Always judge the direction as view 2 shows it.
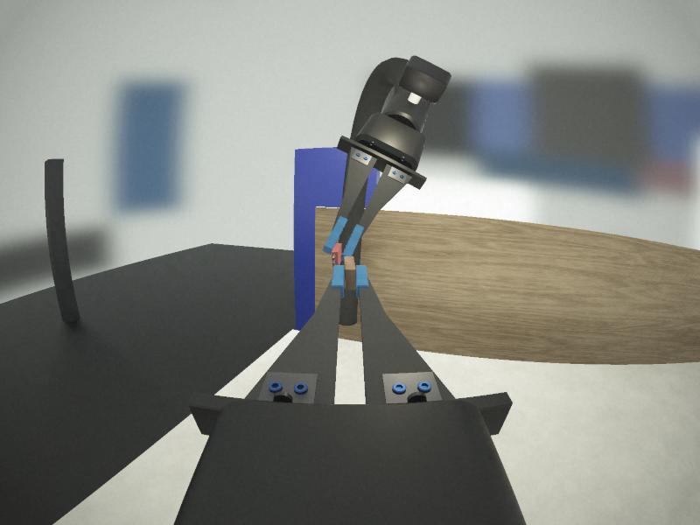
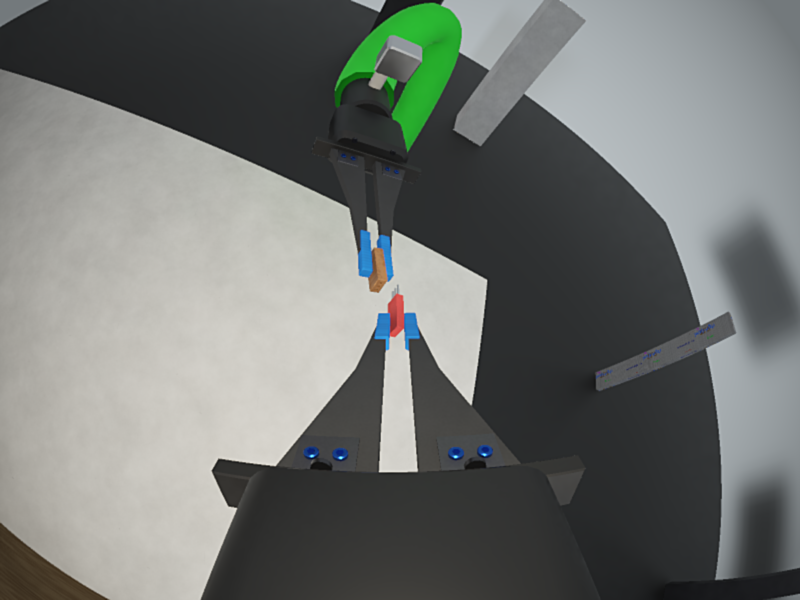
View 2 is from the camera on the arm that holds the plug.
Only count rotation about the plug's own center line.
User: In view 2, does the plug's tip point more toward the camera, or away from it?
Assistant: away
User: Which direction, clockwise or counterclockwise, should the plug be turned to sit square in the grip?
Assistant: counterclockwise
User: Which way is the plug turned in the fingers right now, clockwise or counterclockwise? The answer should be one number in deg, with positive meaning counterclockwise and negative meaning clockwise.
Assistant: -27
